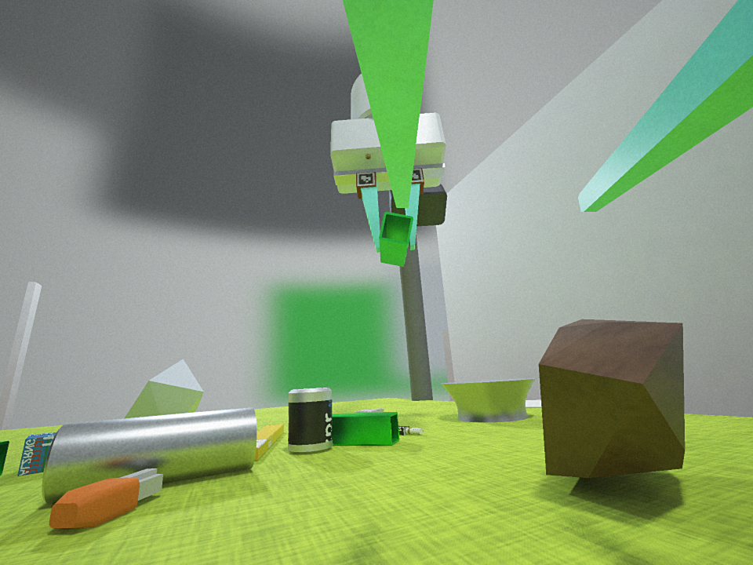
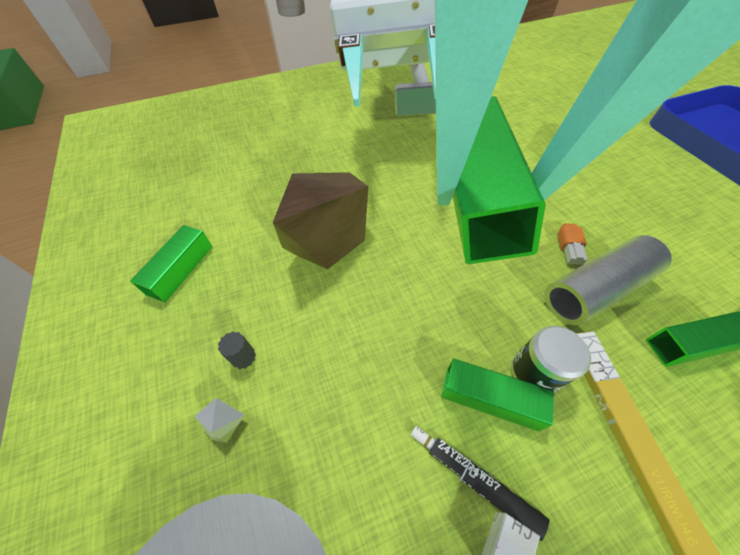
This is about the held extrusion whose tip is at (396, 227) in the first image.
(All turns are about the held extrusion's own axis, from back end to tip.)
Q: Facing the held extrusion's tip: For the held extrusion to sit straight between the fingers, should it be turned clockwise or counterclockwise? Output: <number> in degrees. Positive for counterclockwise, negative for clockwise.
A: +15
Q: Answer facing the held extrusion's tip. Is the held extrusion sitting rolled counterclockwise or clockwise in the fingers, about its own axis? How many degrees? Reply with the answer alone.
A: Clockwise, 15 degrees
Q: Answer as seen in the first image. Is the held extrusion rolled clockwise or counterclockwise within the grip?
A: Clockwise
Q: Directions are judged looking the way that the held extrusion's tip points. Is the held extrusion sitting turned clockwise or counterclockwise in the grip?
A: Counterclockwise
